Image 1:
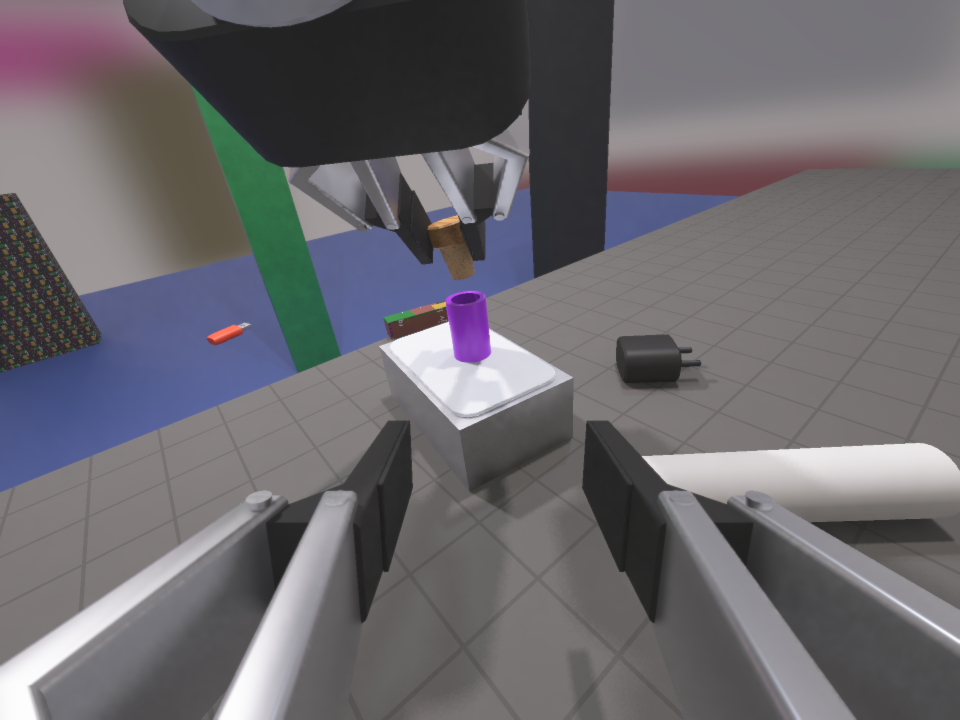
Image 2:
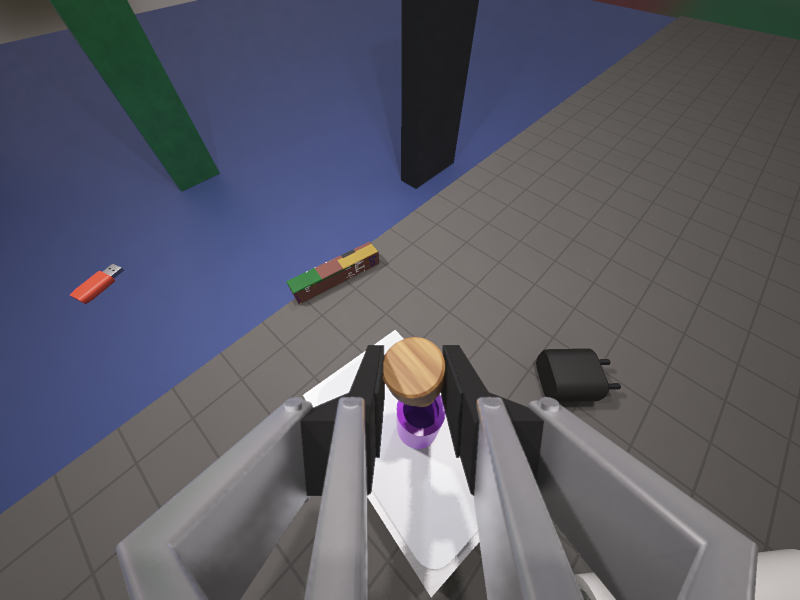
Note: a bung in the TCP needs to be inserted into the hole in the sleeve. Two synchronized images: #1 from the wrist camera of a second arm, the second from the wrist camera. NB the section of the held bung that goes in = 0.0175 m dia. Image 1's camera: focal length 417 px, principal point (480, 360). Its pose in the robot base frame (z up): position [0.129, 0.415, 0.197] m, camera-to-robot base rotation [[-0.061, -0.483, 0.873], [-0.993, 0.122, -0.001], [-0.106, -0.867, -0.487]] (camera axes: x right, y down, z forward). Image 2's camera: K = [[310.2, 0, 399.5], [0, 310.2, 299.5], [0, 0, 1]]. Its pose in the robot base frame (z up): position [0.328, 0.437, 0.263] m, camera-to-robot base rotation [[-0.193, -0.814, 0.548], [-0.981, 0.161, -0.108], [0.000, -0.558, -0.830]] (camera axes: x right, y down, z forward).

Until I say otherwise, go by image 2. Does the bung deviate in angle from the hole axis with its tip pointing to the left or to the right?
Right

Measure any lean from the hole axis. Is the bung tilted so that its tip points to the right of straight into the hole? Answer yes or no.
yes

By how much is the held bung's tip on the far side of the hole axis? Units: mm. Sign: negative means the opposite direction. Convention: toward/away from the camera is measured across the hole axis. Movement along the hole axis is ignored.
4.5

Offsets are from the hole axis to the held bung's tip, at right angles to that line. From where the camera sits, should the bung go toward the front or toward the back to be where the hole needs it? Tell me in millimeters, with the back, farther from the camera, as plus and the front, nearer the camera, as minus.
-4.5 mm

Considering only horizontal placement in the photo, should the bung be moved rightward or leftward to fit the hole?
It should be moved rightward.

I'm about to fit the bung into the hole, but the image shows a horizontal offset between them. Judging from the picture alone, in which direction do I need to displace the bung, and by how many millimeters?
Right, 1.2 mm.
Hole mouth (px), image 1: (465, 298)
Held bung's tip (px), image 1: (463, 275)
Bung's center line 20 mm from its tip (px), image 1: (453, 242)
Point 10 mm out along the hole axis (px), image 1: (463, 282)
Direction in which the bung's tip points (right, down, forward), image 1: [0.27, 0.85, 0.45]
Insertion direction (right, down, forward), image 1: [0.11, 0.87, 0.49]
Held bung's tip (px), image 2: (421, 391)
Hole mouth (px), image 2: (421, 409)
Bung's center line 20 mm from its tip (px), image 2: (416, 376)
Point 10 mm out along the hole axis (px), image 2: (422, 403)
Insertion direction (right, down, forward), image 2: [0.00, 0.56, 0.83]
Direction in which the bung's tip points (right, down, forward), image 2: [0.17, 0.55, 0.82]
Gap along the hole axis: 12.5 mm
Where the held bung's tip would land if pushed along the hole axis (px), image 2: (420, 399)
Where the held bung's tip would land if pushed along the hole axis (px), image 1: (466, 295)

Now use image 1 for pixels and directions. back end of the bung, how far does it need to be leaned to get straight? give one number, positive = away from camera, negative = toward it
-2°

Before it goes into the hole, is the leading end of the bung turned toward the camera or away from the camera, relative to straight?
toward
